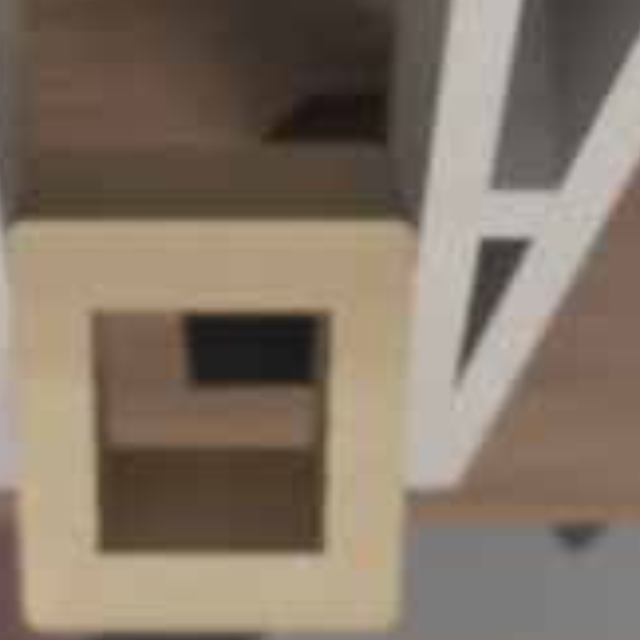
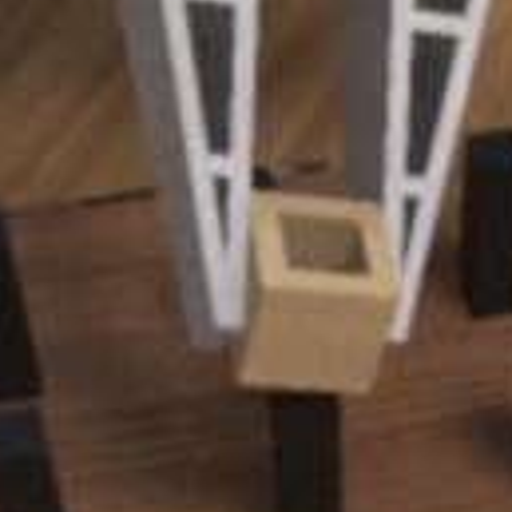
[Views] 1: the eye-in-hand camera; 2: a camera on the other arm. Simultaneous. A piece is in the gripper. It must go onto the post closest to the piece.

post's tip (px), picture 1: (256, 304)
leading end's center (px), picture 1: (211, 337)
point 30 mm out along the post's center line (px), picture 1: (100, 482)
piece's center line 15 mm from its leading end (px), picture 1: (211, 419)
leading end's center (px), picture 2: (295, 342)
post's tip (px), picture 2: (302, 380)
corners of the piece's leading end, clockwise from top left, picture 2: (221, 290), (350, 301), (370, 395), (236, 386)
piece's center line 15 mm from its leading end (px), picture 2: (319, 260)
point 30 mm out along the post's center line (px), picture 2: (293, 222)
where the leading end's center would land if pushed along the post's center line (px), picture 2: (297, 379)
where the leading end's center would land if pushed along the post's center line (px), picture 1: (246, 298)
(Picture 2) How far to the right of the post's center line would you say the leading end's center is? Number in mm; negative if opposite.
-1
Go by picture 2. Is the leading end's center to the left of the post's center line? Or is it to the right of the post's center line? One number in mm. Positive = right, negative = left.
-1
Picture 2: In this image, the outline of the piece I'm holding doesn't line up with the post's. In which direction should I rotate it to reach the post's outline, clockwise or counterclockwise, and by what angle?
Counterclockwise, 5°.
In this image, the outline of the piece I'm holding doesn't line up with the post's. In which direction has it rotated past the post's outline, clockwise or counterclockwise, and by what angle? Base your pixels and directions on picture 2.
Clockwise, 5°.
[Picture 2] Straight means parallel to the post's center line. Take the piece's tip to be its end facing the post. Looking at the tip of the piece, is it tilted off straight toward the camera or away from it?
Toward
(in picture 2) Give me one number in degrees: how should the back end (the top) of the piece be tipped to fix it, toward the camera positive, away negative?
+3°
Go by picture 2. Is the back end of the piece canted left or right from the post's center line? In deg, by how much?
right, 15 degrees
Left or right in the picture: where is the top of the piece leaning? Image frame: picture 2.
Right
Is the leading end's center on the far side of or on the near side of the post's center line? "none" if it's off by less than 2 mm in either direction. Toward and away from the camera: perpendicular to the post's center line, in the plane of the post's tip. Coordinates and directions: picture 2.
none
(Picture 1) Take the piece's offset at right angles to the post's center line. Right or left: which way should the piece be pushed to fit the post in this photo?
It should be pushed to the right.
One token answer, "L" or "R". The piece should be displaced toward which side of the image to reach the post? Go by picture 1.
R
